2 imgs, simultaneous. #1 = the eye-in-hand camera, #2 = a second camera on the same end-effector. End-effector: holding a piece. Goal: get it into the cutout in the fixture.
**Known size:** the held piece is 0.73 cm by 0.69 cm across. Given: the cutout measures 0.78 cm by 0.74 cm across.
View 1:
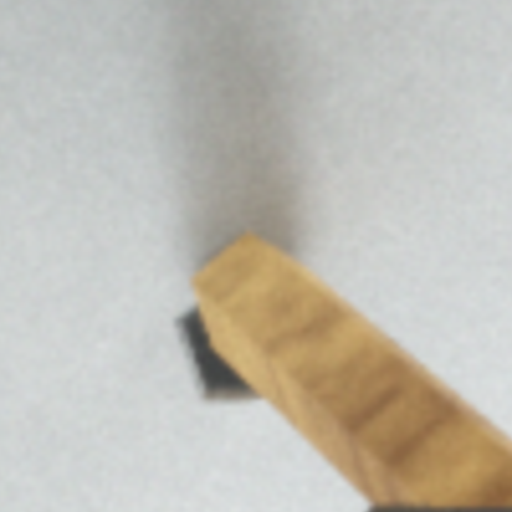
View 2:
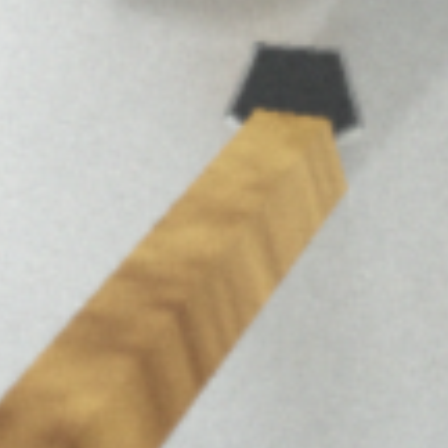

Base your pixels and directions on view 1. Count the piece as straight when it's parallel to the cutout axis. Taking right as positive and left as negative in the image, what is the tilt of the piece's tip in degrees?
-12°
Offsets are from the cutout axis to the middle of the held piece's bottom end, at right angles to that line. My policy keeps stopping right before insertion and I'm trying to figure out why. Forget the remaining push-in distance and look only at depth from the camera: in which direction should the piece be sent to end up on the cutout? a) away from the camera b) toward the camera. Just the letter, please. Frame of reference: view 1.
a
